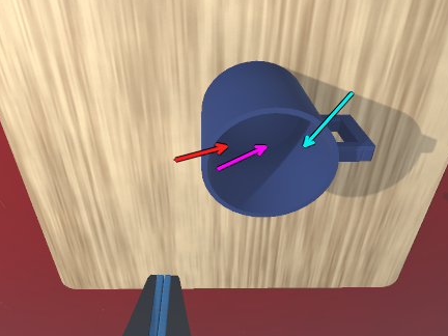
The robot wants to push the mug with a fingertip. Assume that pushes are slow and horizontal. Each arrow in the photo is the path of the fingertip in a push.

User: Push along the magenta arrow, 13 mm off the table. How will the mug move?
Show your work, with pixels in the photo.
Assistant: The push goes from (218, 168) to (264, 147).
In the photo, it goes mostly right.
The center of mass is at (266, 130). Projected to the push's height, it's at (262, 117).
The push's line passes below the center of mass.
Pushing right, below the center of mass, turns it counterclockwise.
Answer: It slides, and turns counterclockwise by about 30° (seen from above).
